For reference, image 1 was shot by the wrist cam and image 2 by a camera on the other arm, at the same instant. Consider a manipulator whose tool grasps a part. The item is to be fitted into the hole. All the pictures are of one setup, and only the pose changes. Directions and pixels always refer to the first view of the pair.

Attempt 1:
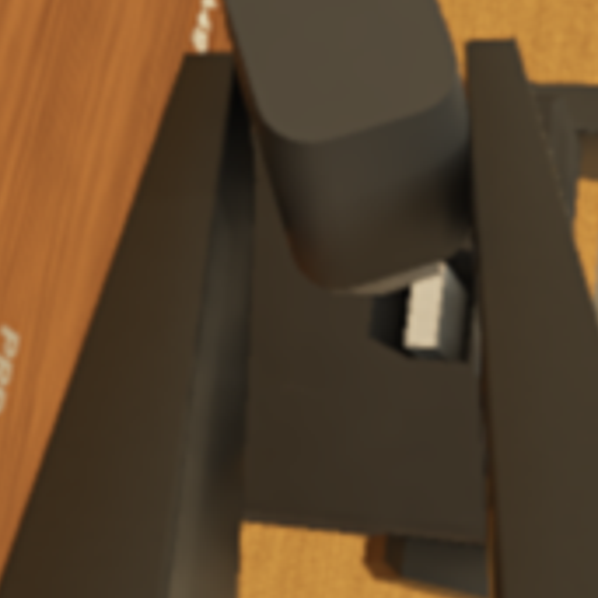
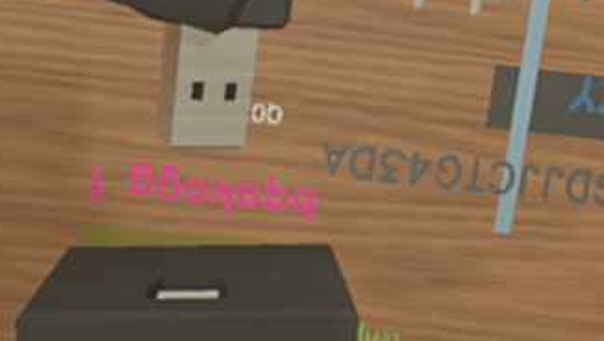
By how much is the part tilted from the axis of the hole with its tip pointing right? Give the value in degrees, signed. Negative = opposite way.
-8
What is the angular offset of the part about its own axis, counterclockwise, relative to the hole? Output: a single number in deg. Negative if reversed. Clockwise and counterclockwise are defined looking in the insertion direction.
25
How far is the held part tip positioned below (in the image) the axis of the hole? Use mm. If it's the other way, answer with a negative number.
-1
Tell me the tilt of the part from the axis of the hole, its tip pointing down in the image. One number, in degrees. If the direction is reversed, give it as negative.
7

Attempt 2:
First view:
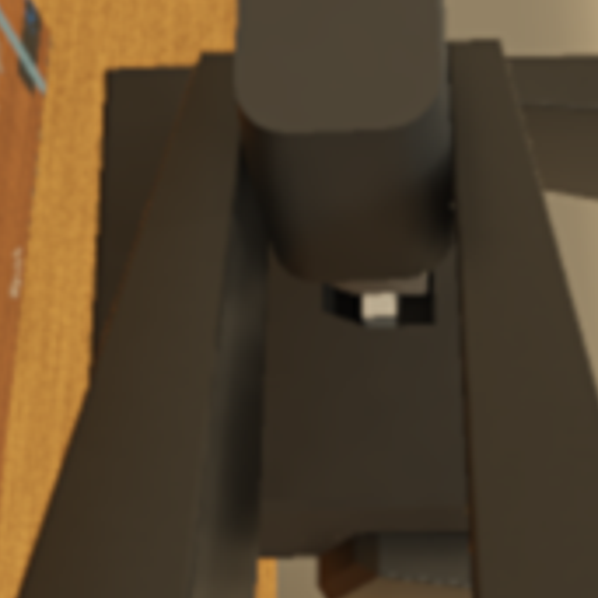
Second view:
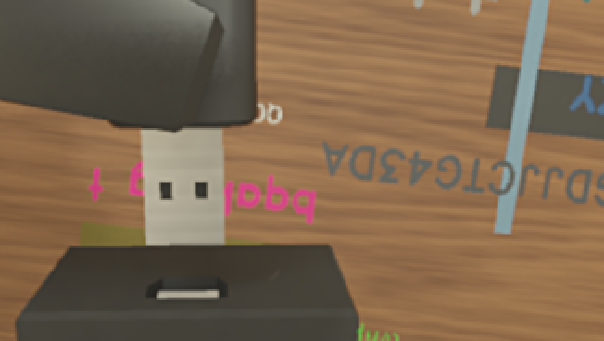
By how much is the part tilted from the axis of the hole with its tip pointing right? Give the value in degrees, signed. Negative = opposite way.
0
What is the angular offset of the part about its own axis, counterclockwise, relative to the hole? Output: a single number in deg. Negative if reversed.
0
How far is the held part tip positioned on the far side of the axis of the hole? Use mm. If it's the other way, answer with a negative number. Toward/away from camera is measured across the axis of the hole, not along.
0
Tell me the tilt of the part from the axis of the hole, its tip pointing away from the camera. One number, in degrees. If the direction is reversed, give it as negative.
0

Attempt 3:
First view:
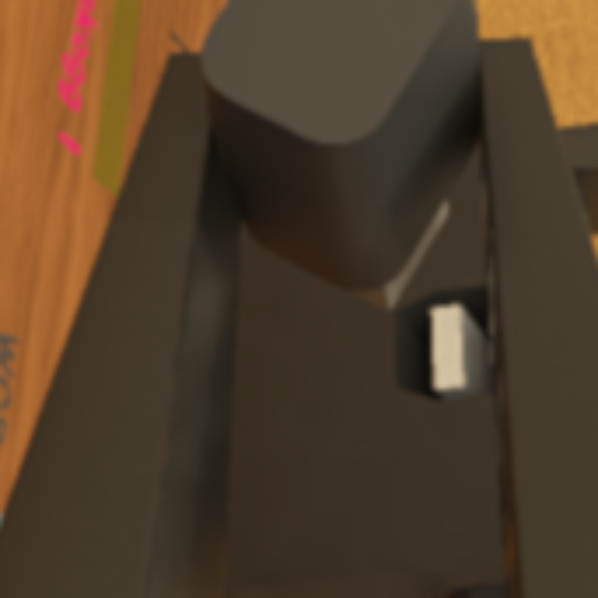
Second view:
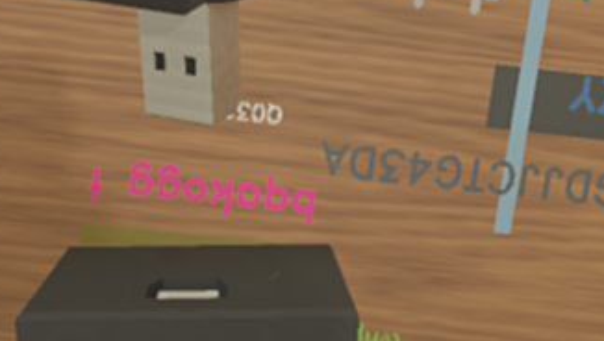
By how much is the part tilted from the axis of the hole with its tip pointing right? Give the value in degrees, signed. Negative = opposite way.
-14
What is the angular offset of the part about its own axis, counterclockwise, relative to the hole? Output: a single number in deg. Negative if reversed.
-31
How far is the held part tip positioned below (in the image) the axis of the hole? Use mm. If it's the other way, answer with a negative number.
-2

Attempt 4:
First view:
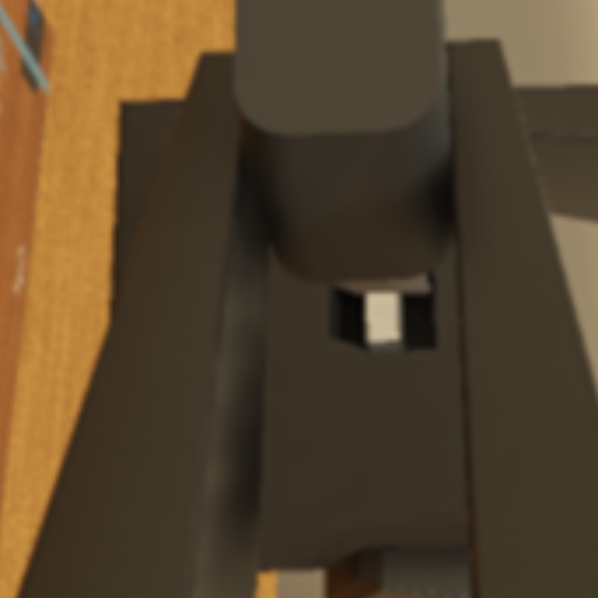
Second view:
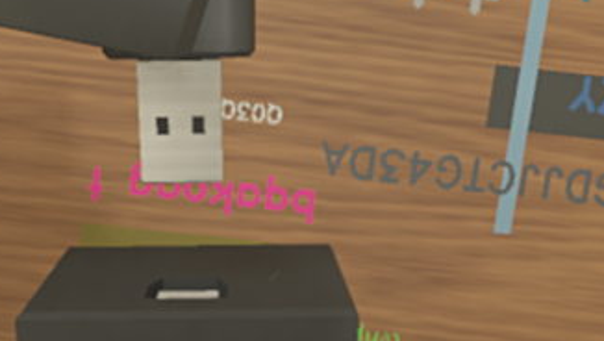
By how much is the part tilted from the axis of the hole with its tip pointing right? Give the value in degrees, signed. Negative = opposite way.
0
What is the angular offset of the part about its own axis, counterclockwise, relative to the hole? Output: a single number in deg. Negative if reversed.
0
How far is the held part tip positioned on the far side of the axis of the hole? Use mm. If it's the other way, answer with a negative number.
0
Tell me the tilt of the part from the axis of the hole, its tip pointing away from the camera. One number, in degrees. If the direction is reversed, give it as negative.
0
